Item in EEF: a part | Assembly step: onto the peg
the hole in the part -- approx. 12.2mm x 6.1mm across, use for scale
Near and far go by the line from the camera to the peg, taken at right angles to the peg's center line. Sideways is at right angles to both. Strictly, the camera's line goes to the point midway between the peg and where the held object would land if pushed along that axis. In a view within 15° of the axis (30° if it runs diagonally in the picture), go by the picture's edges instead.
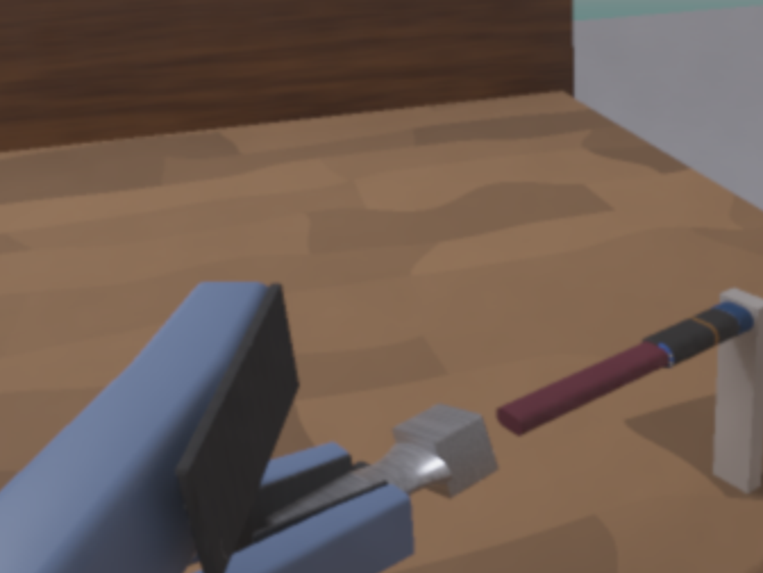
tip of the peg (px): [508, 421]
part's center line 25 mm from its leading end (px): [389, 480]
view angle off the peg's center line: 60 degrees
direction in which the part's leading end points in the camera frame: [0.74, -0.34, 0.58]
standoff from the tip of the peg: 12.3 mm
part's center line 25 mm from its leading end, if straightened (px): [387, 472]
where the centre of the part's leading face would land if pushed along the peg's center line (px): [504, 418]
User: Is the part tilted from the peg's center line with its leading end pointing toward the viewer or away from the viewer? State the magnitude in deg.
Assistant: toward, 3 degrees
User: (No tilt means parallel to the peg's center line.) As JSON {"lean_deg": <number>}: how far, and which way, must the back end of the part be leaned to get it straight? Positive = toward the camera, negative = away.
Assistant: {"lean_deg": 3}
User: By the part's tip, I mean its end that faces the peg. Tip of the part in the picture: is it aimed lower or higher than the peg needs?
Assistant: higher
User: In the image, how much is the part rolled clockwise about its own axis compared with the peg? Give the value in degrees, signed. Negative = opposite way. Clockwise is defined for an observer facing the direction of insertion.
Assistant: -16
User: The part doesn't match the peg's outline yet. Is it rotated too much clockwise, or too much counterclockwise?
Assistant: It's rotated too much counterclockwise.
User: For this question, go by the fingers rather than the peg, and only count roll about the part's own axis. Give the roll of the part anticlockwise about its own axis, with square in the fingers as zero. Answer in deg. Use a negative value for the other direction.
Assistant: +12
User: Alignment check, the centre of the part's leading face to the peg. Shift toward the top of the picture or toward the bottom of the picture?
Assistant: down
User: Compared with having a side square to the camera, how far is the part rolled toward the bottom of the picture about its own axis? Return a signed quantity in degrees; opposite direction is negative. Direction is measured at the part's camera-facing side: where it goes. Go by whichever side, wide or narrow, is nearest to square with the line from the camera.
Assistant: +23
